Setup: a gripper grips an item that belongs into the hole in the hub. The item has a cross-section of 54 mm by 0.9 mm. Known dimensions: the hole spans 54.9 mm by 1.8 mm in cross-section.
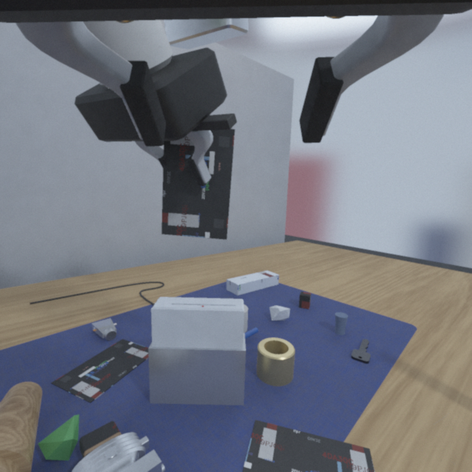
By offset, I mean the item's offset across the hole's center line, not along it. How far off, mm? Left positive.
8.0 mm
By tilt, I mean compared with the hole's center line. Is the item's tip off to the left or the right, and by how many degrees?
The left, 3°
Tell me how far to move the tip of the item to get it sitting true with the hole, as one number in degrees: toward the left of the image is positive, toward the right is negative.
-3°
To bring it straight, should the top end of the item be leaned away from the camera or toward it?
Lean it 2 degrees away from the camera.
